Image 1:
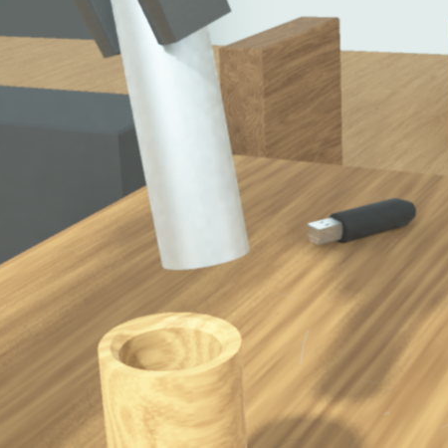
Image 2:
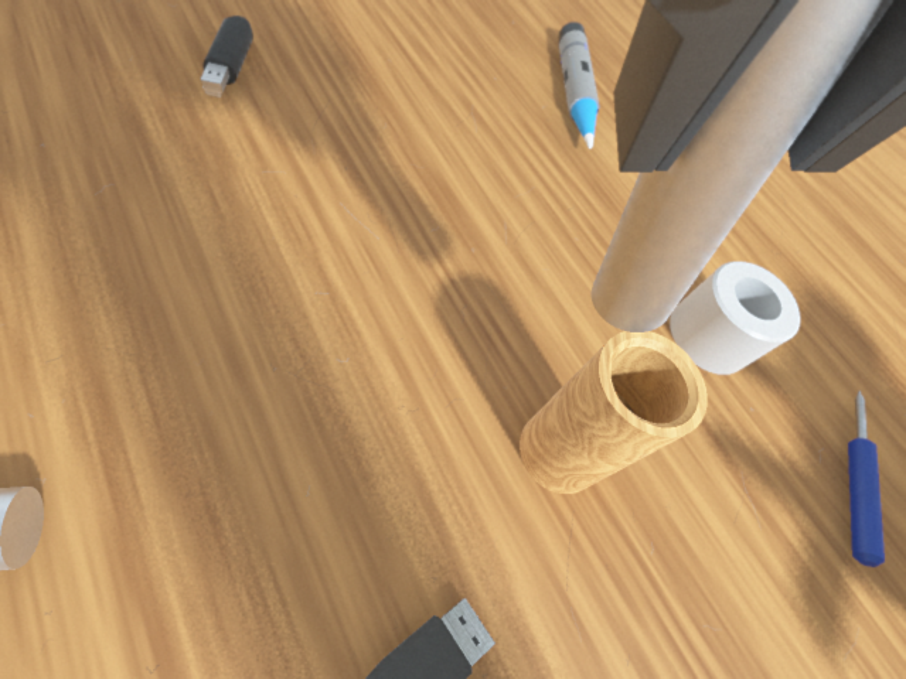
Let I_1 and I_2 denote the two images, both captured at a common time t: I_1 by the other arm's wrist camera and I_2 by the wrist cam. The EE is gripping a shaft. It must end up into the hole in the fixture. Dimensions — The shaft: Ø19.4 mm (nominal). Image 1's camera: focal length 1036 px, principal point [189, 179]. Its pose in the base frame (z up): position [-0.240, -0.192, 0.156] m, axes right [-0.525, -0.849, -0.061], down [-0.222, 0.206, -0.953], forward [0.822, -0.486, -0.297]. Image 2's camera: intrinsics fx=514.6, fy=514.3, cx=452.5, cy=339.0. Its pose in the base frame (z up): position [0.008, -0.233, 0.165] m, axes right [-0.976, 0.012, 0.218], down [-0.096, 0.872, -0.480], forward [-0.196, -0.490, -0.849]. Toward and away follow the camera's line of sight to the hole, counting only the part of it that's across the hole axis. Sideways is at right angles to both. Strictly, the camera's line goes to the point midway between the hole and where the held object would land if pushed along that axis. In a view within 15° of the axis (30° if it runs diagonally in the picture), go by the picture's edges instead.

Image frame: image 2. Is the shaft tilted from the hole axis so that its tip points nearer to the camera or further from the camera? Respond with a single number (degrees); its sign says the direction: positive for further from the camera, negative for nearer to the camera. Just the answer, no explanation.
10
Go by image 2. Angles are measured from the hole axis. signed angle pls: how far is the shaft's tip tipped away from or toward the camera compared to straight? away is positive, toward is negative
+10°
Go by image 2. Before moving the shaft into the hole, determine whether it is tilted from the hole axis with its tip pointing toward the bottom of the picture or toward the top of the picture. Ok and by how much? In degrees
Down, 8°
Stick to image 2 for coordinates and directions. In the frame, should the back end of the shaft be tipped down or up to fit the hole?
down
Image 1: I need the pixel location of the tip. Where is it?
[205, 257]
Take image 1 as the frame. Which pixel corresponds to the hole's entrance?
[169, 342]
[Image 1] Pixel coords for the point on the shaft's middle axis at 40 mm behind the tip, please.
[171, 78]
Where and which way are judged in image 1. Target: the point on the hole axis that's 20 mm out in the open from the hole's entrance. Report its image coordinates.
[163, 253]
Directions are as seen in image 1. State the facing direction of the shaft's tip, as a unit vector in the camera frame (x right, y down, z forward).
[0.18, 0.98, 0.12]
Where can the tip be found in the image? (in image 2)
[631, 298]
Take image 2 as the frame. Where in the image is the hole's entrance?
[653, 380]
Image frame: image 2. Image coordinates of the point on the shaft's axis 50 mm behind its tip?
[725, 126]
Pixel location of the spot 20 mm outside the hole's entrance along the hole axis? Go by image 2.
[703, 343]
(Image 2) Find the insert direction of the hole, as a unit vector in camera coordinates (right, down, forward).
[-0.22, 0.48, 0.85]
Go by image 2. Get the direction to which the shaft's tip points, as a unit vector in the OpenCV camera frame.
[0.00, 0.48, 0.88]
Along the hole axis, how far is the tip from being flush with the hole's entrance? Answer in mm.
12 mm
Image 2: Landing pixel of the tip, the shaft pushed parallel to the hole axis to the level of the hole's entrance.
[608, 322]
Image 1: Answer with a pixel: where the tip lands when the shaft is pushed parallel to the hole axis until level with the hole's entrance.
[208, 307]
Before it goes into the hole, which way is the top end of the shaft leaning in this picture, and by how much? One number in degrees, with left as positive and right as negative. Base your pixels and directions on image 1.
7°
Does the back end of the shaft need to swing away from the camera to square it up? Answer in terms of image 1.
No
